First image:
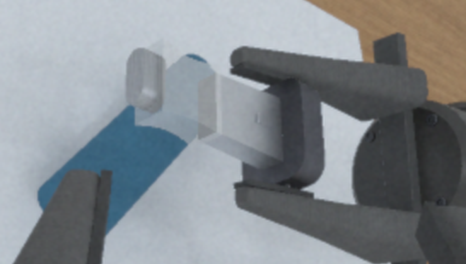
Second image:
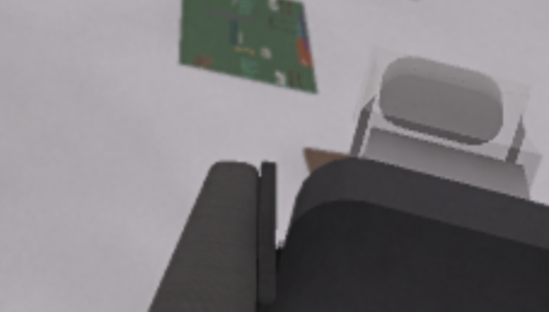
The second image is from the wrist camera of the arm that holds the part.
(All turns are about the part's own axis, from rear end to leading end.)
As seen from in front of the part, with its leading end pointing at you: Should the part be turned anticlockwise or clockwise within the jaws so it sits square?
Clockwise
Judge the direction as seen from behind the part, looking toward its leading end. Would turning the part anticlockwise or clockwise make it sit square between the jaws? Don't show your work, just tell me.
Anticlockwise
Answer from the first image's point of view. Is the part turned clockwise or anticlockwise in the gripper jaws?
Anticlockwise
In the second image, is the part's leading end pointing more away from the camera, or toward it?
Away
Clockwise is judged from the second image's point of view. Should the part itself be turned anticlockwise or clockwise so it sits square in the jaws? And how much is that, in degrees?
Anticlockwise, 6 degrees
